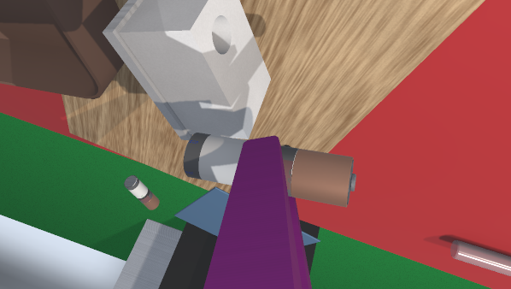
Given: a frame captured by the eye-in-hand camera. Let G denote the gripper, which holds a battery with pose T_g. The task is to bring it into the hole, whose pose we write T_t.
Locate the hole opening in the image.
[222, 35]
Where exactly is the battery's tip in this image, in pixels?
[193, 154]
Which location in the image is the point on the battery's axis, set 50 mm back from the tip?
[350, 182]
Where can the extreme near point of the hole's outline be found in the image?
[212, 32]
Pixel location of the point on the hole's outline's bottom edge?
[221, 54]
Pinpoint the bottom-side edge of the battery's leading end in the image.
[190, 176]
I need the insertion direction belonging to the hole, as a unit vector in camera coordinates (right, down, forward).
[-0.92, -0.02, 0.39]
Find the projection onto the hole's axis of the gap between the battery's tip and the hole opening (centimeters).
0.4 cm
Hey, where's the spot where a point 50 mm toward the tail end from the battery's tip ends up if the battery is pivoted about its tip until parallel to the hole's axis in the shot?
[348, 171]
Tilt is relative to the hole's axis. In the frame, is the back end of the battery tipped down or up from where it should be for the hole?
down
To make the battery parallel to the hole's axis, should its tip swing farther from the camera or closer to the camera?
farther
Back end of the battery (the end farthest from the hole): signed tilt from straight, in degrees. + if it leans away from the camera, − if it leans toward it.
8.0°
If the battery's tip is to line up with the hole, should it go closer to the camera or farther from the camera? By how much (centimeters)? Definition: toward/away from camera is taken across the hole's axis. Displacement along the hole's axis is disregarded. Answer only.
farther, 2.2 cm
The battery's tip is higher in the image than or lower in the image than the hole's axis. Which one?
lower
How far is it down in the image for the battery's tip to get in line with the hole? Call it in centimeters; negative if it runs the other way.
-4.2
